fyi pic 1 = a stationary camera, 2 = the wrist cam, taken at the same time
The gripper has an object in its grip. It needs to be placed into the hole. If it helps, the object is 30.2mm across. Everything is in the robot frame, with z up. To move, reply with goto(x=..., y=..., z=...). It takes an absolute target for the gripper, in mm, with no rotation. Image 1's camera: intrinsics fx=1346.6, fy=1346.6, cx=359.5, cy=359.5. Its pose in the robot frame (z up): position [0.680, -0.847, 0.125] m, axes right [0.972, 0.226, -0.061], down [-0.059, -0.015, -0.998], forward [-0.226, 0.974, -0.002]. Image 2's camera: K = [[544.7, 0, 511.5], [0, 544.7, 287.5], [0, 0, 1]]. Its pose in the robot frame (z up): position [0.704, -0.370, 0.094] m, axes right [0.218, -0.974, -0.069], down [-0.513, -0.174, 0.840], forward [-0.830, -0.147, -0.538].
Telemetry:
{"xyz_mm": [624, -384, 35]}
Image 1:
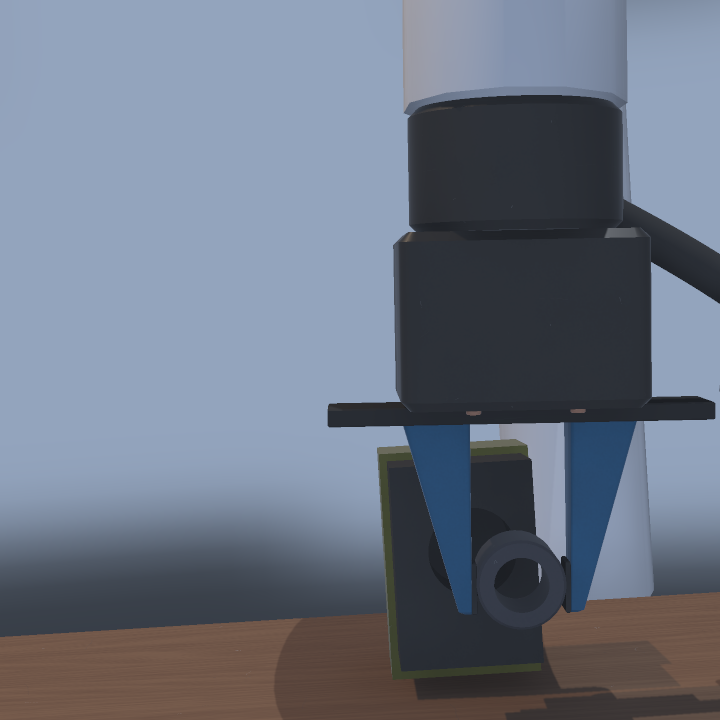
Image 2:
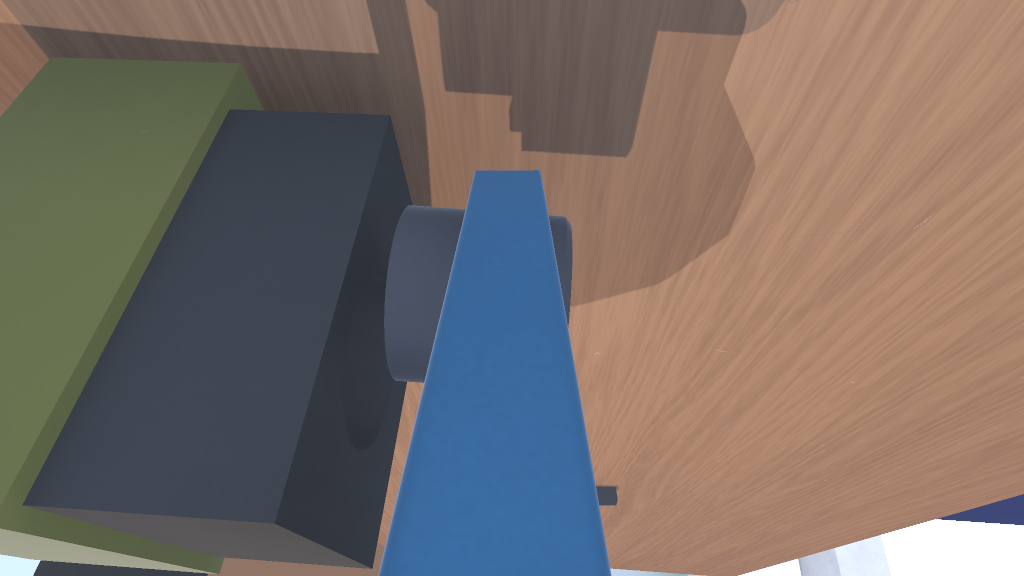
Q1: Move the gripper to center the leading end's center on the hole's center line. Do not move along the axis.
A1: goto(x=610, y=-387, z=42)
